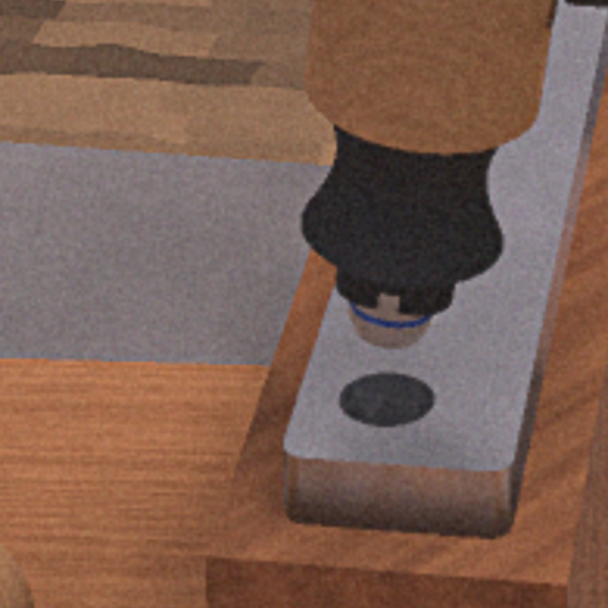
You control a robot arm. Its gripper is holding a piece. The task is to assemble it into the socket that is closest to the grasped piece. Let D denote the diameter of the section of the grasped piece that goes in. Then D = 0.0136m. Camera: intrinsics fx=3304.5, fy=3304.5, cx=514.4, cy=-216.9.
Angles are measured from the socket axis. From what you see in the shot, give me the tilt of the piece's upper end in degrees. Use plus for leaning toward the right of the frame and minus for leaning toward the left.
7.3°
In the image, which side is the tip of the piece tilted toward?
Left
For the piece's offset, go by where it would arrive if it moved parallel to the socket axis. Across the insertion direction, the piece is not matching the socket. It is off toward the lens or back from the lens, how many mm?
Back from the lens, 1.7 mm.
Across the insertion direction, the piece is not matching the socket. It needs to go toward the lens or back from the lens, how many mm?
Toward the lens, 1.7 mm.
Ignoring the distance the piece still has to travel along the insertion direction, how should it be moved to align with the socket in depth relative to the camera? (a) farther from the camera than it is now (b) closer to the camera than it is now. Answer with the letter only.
b
